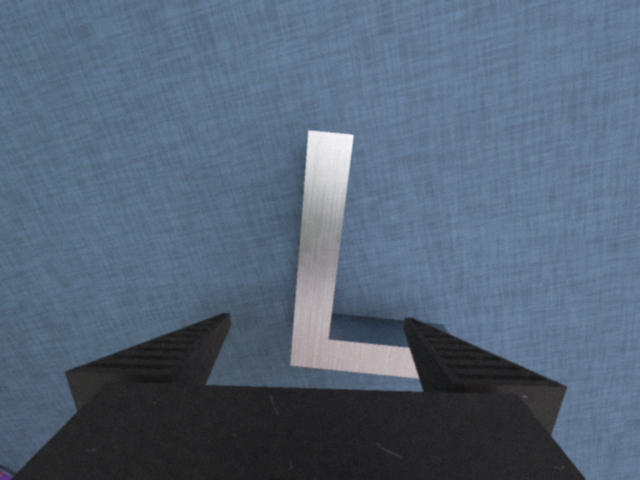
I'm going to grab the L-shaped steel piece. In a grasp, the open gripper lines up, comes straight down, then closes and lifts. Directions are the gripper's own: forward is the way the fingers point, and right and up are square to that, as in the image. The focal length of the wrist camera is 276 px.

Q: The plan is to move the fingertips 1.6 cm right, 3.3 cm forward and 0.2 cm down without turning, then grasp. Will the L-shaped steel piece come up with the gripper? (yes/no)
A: yes

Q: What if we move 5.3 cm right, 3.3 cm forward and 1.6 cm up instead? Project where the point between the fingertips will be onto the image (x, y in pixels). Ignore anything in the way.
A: (414, 264)

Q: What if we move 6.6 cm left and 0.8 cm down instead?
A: (180, 331)

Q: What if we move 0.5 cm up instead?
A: (316, 311)
